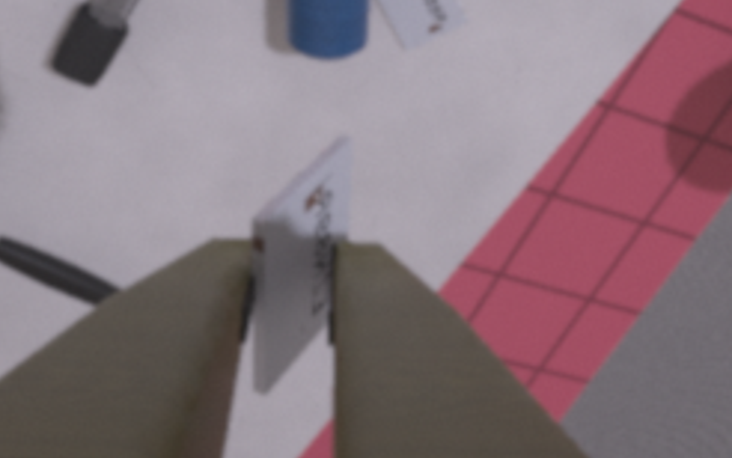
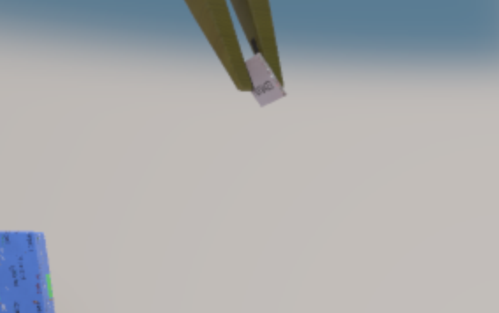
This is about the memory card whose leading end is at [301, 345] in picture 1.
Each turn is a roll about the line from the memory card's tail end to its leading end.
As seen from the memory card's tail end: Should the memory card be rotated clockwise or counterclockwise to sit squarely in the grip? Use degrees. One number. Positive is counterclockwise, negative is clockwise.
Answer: 28
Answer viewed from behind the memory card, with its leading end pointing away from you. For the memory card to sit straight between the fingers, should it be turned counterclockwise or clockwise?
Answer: Counterclockwise
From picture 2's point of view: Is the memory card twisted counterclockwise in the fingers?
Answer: Yes
